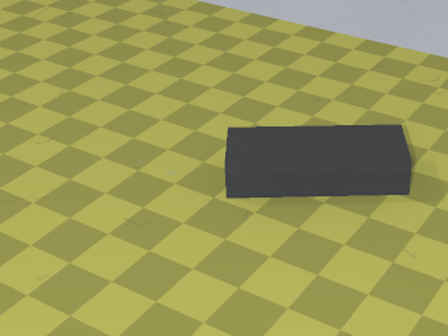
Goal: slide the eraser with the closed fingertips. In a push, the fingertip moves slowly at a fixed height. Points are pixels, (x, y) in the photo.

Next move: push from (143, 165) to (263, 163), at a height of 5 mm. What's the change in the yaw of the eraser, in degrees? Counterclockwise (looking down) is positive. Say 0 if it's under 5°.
0
